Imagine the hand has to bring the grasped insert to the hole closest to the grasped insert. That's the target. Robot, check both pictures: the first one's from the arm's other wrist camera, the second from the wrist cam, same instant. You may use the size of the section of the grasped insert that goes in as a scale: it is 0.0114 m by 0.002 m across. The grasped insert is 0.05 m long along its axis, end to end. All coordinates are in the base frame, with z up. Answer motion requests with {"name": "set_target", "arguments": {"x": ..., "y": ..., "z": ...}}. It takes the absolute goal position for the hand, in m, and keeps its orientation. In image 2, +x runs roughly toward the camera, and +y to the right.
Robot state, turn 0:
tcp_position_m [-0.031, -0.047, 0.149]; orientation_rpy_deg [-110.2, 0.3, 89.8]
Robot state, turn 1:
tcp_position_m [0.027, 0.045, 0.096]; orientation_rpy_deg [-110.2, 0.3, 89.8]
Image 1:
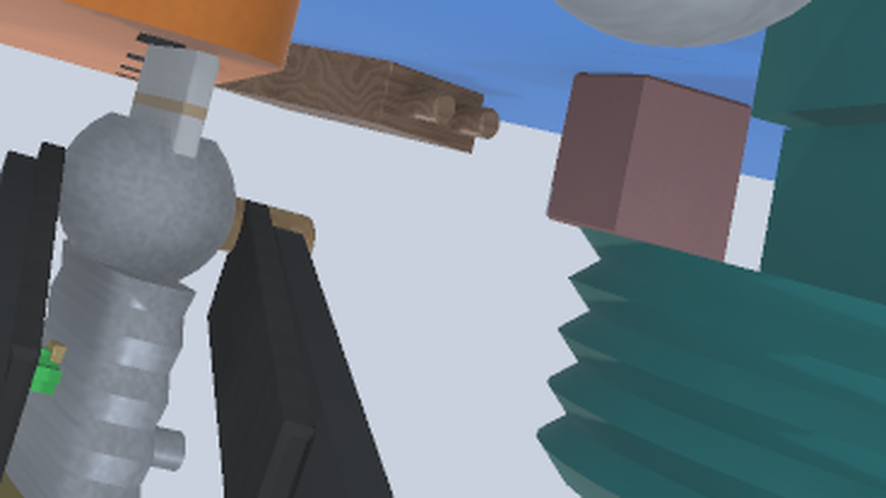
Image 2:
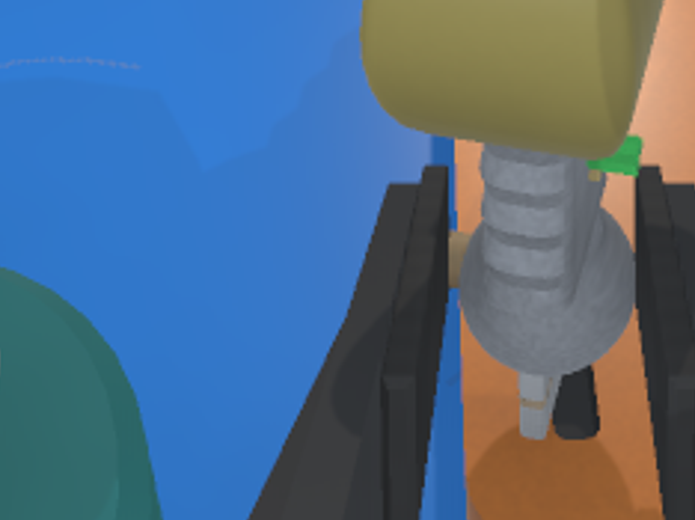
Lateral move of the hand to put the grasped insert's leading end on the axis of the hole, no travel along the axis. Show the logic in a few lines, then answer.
Now at [0.027, 0.045, 0.096]
Move by [-0.001, 0.002, 0.000]
x: 0.027 - 0.001 = 0.026
y: 0.045 + 0.002 = 0.047
z: 0.096 + 0.000 = 0.096
So: {"name": "set_target", "arguments": {"x": 0.026, "y": 0.047, "z": 0.096}}

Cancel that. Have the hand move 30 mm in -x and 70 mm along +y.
{"name": "set_target", "arguments": {"x": -0.003, "y": 0.115, "z": 0.096}}
